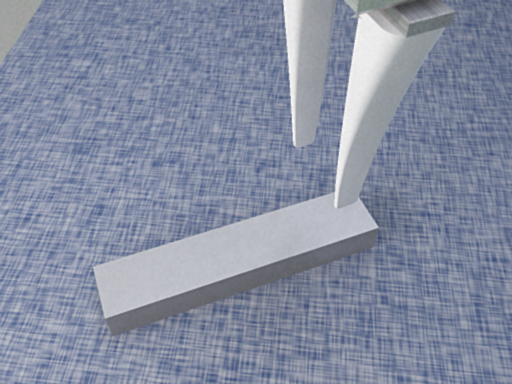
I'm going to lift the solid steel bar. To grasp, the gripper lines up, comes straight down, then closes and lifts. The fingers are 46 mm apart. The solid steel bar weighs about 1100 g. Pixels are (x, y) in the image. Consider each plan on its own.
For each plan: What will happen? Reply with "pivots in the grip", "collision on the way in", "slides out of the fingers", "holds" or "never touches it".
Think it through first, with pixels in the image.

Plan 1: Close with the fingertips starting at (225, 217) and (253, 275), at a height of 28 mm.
Way in: clear.
Between the pads: nothing. They close 5 mm short of it.
Answer: never touches it

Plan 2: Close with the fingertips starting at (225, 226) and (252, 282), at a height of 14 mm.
Way in: clear.
The fingers overlap it by 8 mm from their tips.
Width at the pads: 36 mm
Once gripped, the pads press on it head-on.
Weight: about 1100 g
Center of mass: (240, 256), 1 mm horizontally from the middle of where it's gripped
The pads can hold that.
Answer: holds

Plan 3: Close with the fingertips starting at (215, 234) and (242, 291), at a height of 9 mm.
Way in: clear.
The fingers overlap it by 13 mm from their tips.
Width at the pads: 36 mm
Once gripped, the pads press on it head-on.
Weight: about 1100 g
Center of mass: (240, 256), 8 mm horizontally from the middle of where it's gripped
The pads can hold that.
Answer: holds
